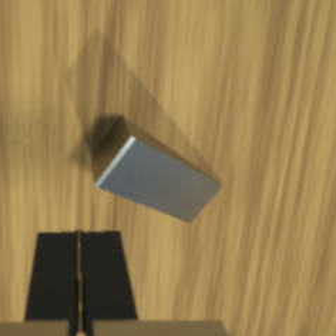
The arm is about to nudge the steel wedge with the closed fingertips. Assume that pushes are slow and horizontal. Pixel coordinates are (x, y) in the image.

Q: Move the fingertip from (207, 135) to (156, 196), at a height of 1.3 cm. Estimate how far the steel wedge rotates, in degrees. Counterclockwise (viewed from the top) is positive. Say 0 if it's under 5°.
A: -51
